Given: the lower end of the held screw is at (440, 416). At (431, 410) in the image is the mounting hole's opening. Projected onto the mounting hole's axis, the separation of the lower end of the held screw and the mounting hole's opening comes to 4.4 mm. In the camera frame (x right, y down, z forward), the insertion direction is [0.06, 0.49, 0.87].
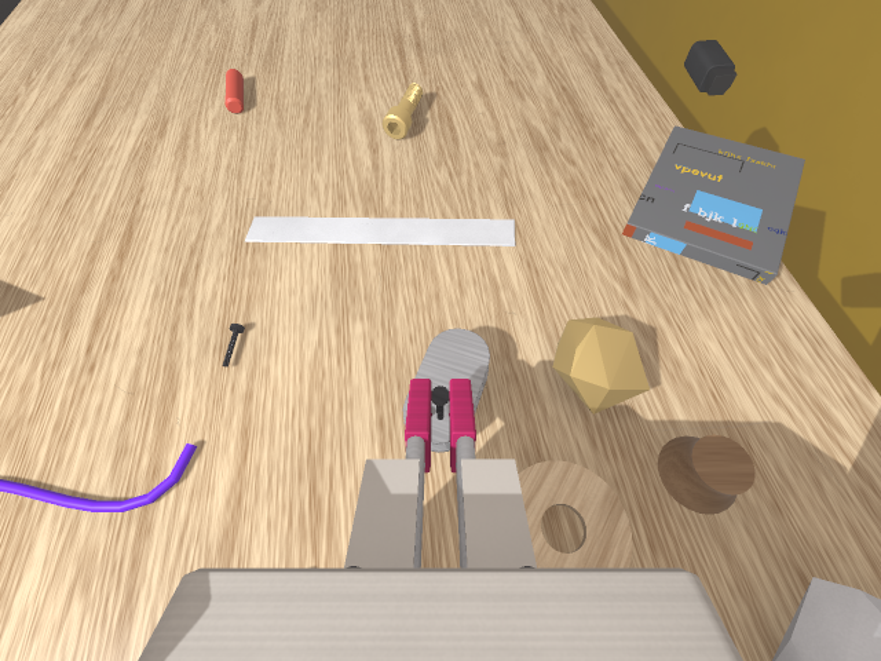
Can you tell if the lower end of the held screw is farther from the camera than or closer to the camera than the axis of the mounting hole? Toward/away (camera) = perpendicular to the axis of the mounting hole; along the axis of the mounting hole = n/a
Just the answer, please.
closer
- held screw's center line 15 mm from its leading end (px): (440, 403)
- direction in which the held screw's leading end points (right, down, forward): [0.00, 0.53, 0.85]
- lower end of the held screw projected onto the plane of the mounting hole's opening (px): (440, 420)
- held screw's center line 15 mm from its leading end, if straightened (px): (438, 404)
